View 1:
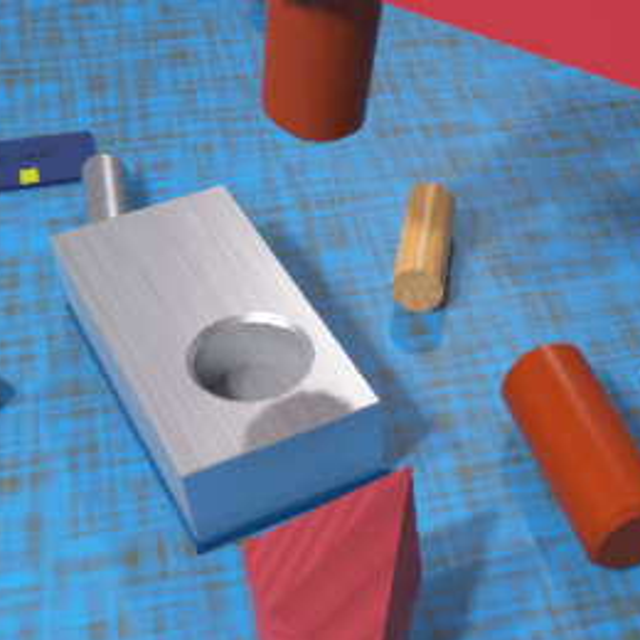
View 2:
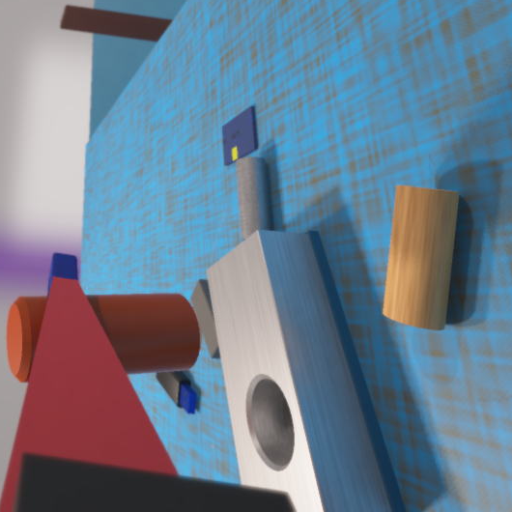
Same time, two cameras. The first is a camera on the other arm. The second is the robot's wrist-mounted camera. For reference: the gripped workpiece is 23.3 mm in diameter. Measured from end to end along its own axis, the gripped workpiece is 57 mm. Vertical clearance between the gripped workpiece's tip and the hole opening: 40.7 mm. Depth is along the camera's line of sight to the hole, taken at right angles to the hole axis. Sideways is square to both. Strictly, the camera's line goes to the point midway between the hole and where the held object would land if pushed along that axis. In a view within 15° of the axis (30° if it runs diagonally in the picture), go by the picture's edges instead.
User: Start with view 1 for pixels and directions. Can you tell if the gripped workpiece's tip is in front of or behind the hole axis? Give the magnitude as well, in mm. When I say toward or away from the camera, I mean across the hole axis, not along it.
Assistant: behind, 31.0 mm
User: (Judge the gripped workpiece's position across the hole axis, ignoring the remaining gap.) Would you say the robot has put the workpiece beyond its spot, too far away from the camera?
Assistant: Yes
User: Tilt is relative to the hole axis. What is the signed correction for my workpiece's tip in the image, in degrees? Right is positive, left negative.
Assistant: 10°
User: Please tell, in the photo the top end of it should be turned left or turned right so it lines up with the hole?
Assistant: left
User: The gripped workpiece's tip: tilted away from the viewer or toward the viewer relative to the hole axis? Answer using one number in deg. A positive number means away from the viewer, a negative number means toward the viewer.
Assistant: 4
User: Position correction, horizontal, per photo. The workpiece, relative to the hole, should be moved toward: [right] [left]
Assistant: Left
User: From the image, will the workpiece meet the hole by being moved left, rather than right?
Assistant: Yes
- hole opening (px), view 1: (250, 356)
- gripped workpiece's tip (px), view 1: (312, 114)
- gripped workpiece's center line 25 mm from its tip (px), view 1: (324, 6)
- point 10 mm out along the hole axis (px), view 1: (245, 323)
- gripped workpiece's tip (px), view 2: (184, 330)
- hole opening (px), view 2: (268, 420)
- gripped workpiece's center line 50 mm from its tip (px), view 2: (35, 337)
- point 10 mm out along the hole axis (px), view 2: (242, 419)
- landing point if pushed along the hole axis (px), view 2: (300, 337)
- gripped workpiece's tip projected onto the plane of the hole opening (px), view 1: (325, 264)
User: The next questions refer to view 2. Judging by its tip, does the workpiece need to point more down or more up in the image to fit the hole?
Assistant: down
